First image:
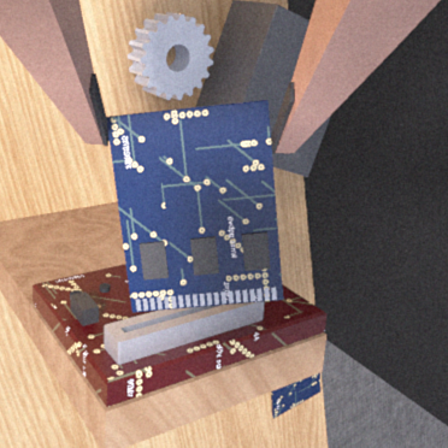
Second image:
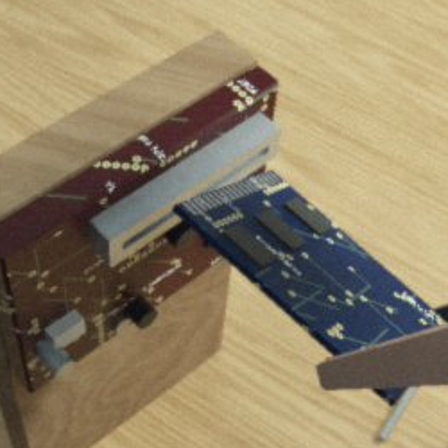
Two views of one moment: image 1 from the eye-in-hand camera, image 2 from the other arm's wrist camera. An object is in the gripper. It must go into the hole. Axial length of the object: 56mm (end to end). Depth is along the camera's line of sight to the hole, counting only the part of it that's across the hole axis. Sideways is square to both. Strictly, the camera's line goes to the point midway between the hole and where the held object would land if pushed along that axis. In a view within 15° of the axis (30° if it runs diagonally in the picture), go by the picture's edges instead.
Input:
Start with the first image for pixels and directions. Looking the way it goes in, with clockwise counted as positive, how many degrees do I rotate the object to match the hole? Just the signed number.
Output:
-33
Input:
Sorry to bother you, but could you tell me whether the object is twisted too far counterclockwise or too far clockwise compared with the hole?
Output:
Clockwise
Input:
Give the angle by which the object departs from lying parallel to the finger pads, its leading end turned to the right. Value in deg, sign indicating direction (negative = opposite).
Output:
9
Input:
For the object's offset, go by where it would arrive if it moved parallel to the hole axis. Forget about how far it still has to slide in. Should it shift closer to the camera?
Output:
No
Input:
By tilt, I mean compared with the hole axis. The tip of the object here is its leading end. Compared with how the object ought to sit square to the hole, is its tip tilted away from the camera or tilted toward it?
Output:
Toward it
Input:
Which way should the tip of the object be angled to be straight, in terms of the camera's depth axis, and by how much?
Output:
Away from the camera, 4°
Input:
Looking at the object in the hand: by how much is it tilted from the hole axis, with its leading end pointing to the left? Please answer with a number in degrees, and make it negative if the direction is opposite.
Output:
-9
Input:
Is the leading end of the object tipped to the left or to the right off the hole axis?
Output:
Right
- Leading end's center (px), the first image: (207, 305)
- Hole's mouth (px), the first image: (188, 312)
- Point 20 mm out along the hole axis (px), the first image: (191, 250)
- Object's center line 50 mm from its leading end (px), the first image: (188, 130)
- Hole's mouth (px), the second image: (199, 195)
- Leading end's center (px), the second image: (225, 187)
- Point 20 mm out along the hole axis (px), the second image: (261, 252)
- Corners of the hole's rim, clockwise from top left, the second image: (122, 243), (269, 145), (268, 152), (122, 250)
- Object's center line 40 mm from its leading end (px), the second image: (368, 313)
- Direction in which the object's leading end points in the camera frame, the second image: [-0.72, -0.62, 0.29]
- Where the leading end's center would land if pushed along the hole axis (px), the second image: (202, 166)
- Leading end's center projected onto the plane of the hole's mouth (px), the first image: (206, 328)
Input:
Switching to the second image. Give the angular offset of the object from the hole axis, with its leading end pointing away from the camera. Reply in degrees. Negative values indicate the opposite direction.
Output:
-10
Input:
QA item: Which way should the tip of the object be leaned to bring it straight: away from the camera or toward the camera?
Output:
The tip should be leaned 10° away from the camera.
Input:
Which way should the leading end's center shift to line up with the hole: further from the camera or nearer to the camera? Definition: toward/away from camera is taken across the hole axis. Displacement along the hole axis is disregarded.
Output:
Further
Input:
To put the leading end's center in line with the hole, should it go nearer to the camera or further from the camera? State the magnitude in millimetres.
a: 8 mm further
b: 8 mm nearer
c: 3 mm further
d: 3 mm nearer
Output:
a
